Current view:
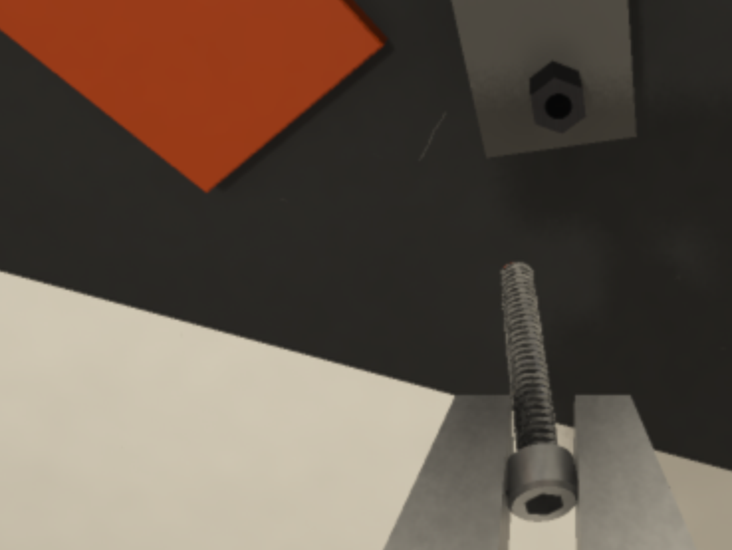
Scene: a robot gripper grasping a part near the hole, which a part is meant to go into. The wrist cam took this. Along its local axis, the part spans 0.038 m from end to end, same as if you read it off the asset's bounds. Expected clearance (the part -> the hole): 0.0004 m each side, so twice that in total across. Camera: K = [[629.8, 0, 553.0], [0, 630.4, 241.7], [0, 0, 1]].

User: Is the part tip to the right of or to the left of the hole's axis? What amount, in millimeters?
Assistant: left, 9 mm
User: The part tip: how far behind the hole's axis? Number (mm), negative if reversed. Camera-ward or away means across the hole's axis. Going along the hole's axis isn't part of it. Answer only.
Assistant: 5
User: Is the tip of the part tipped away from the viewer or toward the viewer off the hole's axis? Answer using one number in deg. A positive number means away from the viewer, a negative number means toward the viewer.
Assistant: -2
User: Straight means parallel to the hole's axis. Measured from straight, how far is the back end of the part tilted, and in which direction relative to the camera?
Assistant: 2°, away from the camera
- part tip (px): [516, 273]
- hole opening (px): [558, 106]
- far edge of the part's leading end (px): [517, 285]
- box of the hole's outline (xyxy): [544, 93, 572, 119]
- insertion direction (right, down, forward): [-0.04, -0.58, 0.81]
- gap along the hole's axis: 50 mm
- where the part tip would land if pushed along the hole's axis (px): [517, 130]
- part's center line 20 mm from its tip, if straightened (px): [515, 371]
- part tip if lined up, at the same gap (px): [575, 243]
